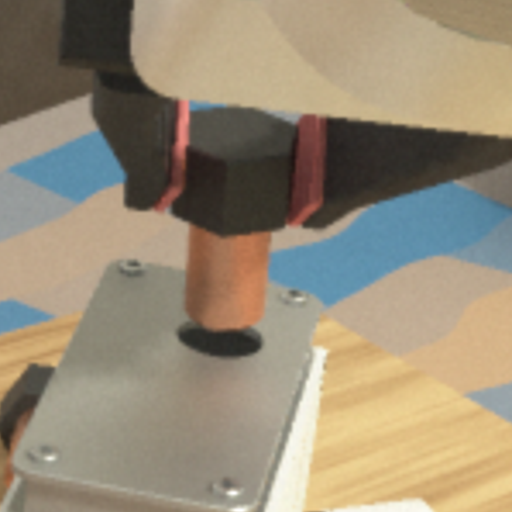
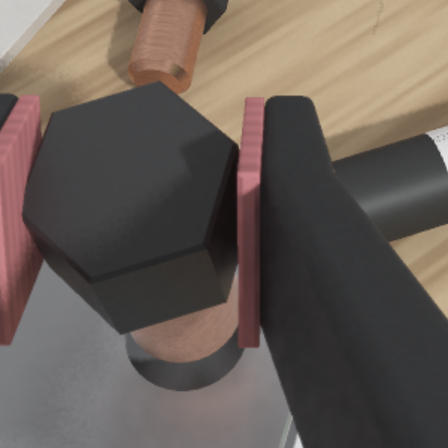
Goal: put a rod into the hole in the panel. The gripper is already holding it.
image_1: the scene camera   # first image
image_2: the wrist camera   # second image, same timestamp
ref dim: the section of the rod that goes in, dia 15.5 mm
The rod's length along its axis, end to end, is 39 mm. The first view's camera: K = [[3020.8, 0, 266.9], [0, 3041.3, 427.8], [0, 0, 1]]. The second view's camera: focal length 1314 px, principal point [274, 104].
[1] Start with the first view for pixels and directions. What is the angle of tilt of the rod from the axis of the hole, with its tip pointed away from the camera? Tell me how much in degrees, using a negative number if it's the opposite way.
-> 4.2
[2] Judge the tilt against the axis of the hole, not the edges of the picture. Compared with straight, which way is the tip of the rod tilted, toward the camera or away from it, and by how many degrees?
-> Away from the camera, 4.2°
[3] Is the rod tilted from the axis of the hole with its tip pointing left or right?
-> right
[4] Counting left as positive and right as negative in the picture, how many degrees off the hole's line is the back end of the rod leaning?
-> 3.0°
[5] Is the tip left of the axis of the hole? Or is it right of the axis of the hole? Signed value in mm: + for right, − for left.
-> 0.1
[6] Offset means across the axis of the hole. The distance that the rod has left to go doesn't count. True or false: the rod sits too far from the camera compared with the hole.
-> True
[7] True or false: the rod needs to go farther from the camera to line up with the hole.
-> False
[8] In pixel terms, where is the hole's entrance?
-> [220, 337]
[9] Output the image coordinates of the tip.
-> [223, 317]
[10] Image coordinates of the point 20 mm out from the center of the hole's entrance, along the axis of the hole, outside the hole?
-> [233, 241]
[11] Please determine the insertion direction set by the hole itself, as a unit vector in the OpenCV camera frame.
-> [-0.13, 0.87, 0.47]
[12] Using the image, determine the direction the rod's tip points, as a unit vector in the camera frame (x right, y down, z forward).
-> [-0.07, 0.84, 0.53]
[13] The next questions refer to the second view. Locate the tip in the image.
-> [186, 311]
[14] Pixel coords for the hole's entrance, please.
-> [185, 332]
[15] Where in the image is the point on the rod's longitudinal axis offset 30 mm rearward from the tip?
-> [142, 212]
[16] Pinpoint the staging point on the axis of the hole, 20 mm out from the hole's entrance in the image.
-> [169, 263]
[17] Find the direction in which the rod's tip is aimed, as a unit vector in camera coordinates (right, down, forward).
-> [0.11, 0.50, 0.86]
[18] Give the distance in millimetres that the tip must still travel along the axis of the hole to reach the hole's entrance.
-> 3.6 mm
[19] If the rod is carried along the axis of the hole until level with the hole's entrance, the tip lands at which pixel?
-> [189, 322]
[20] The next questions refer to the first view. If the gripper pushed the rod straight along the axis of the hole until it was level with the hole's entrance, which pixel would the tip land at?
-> [221, 334]
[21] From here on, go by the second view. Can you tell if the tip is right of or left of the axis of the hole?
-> right
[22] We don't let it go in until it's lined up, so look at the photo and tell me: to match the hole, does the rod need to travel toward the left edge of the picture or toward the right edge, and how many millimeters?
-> Toward the left edge, 0.7 mm
